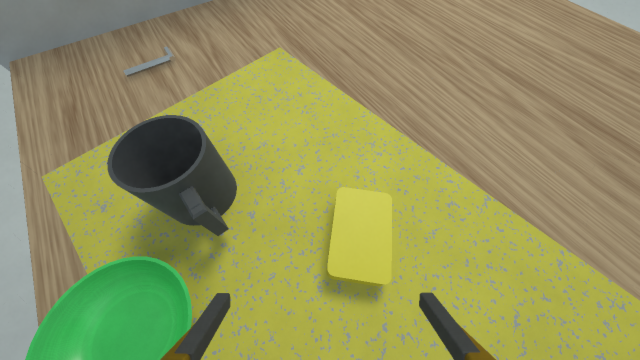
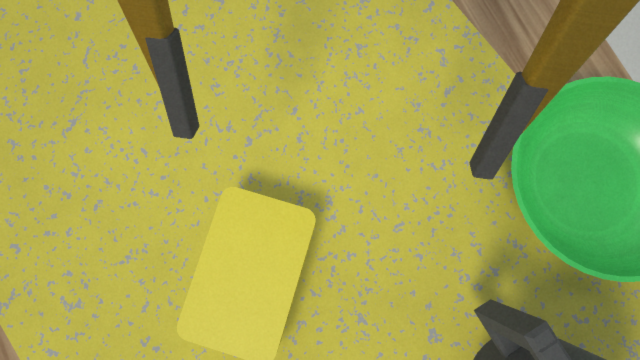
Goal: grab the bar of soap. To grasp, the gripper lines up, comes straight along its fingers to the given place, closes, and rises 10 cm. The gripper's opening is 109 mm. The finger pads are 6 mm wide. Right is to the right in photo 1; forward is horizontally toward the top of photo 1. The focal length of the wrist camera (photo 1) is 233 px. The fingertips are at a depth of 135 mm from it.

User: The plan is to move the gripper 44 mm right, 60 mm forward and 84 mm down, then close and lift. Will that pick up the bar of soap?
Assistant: Yes.

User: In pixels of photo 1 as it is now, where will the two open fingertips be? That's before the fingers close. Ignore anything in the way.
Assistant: (312, 234) and (418, 234)

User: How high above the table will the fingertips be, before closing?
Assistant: 13 mm

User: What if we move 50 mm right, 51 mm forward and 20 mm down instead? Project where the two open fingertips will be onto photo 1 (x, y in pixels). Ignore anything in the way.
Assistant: (317, 224) and (460, 225)

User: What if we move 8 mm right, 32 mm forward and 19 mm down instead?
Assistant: (259, 249) and (411, 249)

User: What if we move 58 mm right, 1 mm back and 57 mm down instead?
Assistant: (327, 302) and (463, 302)

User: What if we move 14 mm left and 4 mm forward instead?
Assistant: (208, 291) and (394, 291)

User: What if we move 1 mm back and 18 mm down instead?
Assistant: (239, 301) and (408, 301)

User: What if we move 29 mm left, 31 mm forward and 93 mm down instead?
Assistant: (238, 265) and (348, 265)

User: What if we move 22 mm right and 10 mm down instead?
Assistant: (271, 300) and (447, 299)

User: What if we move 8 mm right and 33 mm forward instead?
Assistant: (252, 242) and (421, 242)
